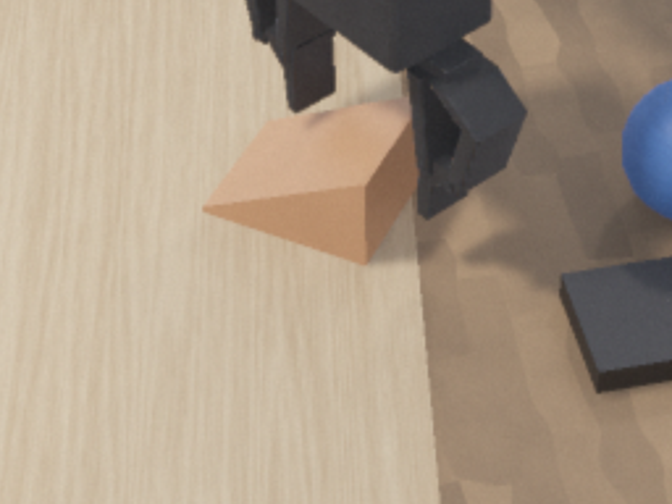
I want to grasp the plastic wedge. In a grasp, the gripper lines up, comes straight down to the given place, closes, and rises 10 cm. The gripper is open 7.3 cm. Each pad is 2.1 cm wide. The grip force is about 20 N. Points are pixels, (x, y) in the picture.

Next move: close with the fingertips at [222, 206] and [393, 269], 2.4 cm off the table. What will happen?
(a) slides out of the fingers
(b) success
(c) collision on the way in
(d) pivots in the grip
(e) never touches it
e
